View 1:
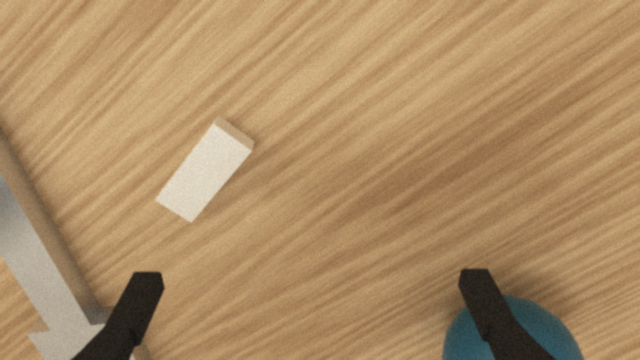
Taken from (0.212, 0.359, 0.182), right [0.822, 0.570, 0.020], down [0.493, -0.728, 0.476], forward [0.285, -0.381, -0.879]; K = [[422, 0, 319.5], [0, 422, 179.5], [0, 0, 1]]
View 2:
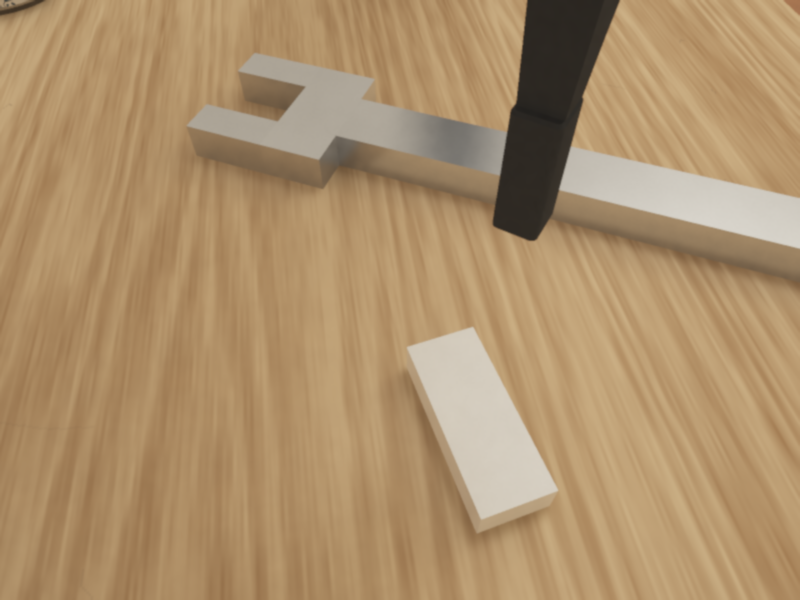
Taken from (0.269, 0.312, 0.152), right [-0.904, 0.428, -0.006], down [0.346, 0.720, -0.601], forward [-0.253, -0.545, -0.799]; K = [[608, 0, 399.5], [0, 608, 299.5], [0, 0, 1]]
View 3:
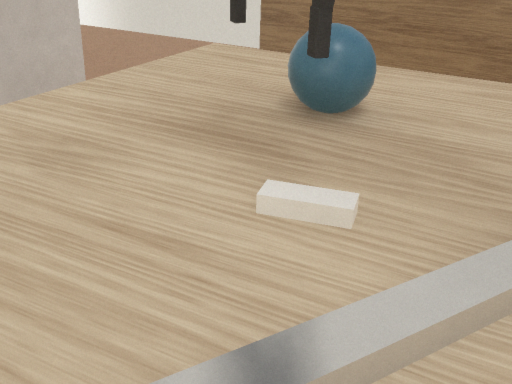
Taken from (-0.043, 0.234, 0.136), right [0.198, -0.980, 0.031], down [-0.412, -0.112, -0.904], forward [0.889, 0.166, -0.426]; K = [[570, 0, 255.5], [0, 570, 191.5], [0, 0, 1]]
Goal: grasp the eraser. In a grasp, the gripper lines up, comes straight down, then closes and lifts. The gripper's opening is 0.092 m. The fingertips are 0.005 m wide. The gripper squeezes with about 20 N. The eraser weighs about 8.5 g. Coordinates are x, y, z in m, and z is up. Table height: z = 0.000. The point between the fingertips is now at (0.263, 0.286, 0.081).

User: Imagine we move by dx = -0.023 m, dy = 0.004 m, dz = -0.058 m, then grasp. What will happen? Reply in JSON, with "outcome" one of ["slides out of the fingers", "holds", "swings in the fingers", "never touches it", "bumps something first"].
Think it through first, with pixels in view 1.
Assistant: Open fingertips: (159, 153) and (381, 152)
Their height above the table: 0.023 m
Way in: clear.
Between the pads: nothing. They close 0.012 m short of it.
Answer: {"outcome": "never touches it"}

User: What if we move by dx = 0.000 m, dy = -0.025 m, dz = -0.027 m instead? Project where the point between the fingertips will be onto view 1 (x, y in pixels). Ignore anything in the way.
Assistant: (276, 271)

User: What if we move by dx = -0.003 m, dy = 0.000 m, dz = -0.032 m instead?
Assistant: (304, 216)

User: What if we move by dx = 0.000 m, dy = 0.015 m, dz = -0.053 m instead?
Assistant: (332, 166)

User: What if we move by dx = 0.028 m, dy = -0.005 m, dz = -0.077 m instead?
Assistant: (352, 203)

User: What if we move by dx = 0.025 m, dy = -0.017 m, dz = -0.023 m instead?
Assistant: (339, 293)

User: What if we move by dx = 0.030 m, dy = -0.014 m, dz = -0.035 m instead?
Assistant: (351, 272)

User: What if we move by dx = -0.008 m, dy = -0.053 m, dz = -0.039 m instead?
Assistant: (228, 286)

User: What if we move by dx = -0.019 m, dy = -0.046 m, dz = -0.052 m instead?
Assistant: (218, 246)
